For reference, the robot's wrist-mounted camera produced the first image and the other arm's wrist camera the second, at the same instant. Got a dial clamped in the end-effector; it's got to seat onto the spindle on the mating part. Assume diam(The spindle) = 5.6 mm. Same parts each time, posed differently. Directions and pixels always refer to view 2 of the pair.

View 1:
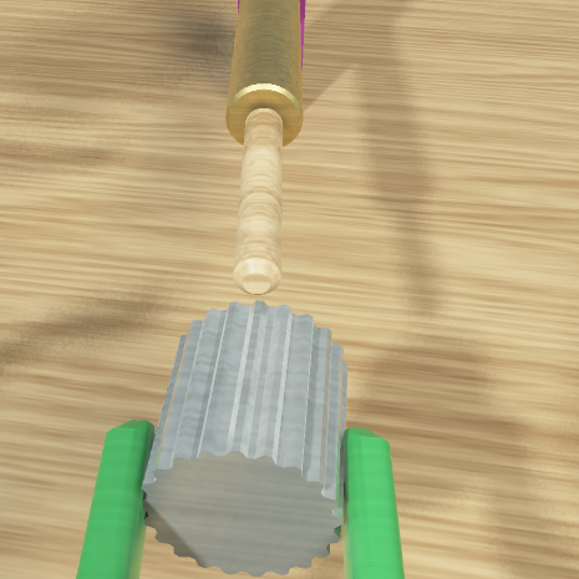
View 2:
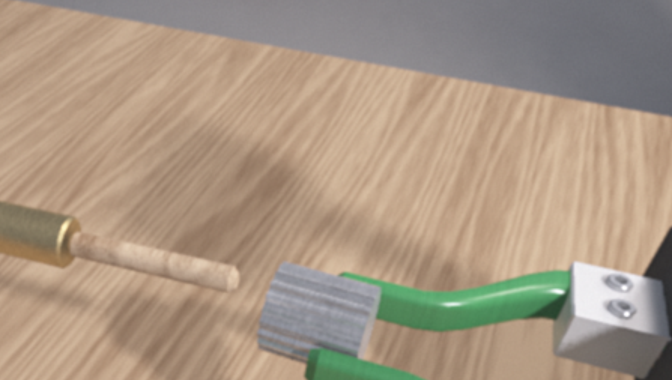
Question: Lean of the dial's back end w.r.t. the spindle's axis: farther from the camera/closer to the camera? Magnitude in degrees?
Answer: Closer, 3 deg
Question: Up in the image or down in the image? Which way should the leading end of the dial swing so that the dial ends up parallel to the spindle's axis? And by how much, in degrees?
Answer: Down, 3 deg
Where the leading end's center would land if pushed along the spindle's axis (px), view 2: (237, 297)

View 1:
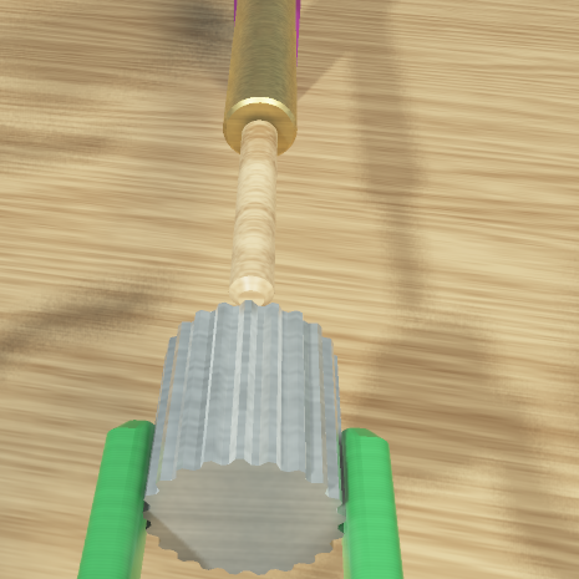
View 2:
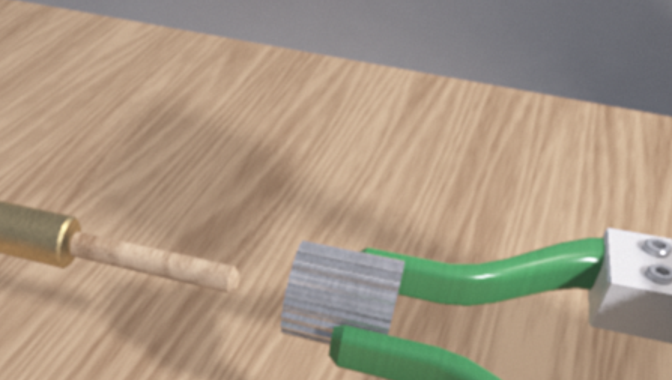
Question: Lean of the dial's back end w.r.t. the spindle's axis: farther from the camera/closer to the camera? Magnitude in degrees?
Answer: 0 deg
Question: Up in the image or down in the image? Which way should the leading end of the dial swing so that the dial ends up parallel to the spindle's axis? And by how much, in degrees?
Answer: 0 deg
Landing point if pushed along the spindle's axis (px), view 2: (237, 274)
